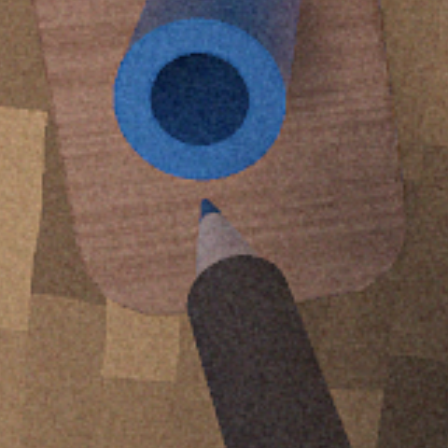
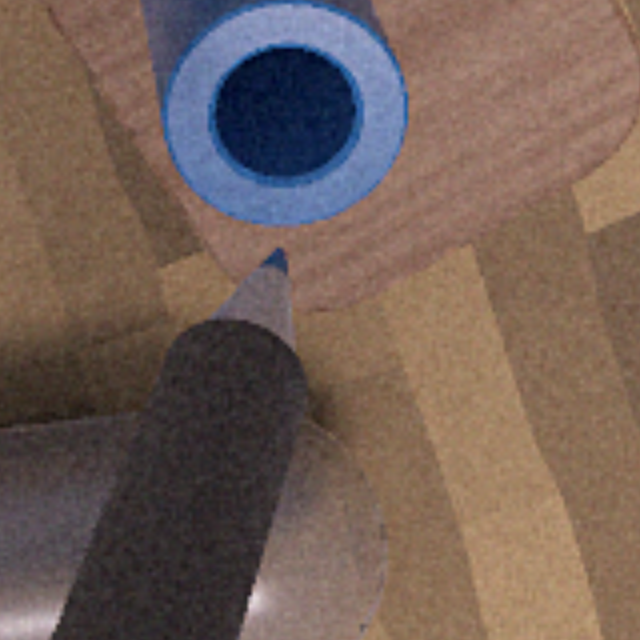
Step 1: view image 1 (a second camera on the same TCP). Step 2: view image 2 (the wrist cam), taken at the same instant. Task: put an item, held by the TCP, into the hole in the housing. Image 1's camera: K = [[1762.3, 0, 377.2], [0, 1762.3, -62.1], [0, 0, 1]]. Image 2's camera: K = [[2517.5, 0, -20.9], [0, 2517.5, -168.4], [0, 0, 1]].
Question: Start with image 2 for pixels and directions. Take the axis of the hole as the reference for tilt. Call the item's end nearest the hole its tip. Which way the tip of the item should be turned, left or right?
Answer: It should be turned to the left.
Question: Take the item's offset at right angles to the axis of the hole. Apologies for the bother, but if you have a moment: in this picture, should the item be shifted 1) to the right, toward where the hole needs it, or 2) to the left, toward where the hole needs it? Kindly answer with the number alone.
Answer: 1
